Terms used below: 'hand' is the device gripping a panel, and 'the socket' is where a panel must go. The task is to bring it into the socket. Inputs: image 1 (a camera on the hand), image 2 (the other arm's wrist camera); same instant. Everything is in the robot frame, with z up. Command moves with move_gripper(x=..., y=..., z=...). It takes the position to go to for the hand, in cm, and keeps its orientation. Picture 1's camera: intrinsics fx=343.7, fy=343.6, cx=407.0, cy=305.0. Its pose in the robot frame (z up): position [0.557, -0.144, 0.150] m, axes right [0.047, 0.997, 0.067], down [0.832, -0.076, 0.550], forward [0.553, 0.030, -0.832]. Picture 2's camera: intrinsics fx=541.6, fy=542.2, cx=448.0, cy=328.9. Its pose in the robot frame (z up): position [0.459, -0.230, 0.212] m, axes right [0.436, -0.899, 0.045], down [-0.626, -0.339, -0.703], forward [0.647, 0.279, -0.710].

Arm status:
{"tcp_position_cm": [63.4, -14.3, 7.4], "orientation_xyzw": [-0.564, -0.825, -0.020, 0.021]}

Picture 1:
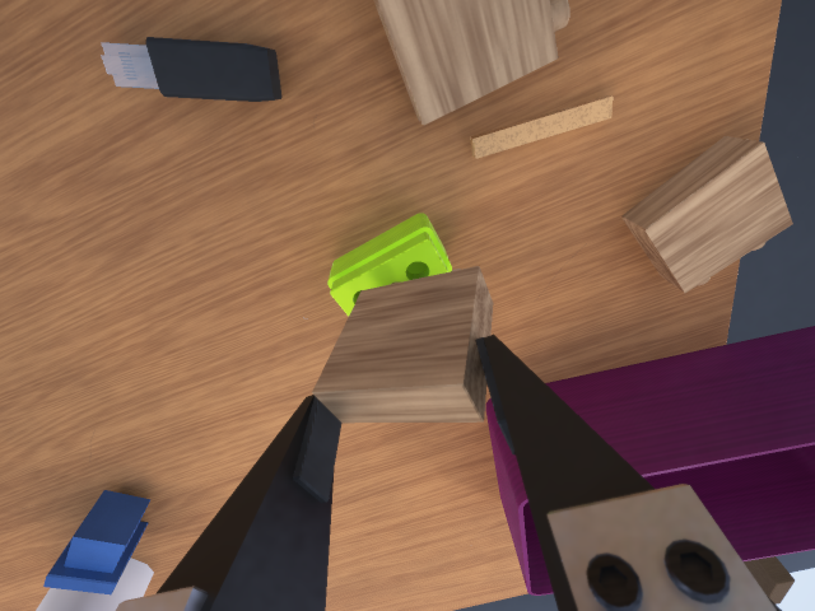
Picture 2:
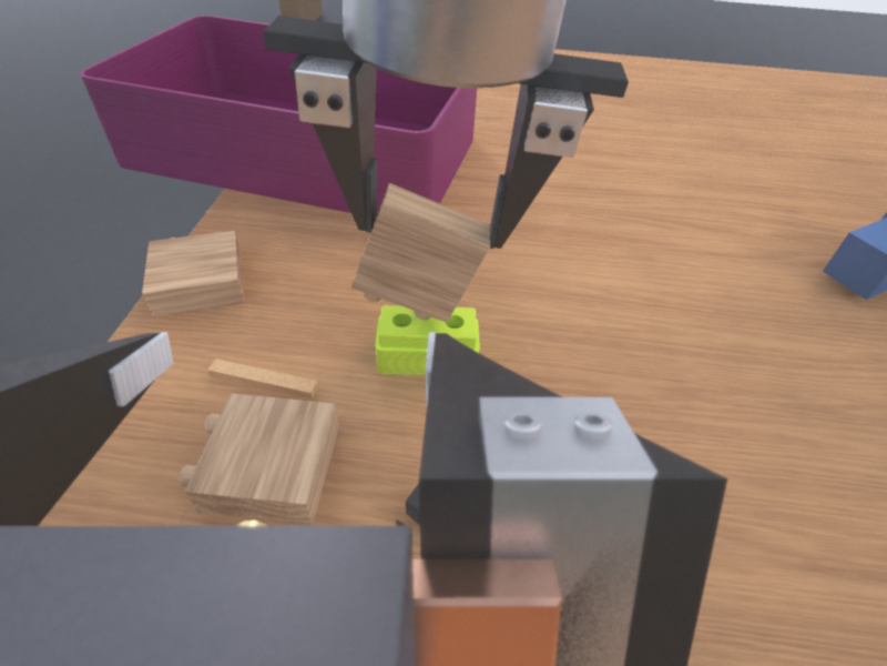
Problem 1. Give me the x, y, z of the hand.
[63.4, -14.3, 7.4]

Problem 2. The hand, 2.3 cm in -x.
move_gripper(x=61.1, y=-14.3, z=7.4)

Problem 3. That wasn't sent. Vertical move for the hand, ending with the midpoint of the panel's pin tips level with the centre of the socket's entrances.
move_gripper(x=63.4, y=-14.3, z=6.7)

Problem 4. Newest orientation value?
[-0.564, -0.825, -0.020, 0.021]
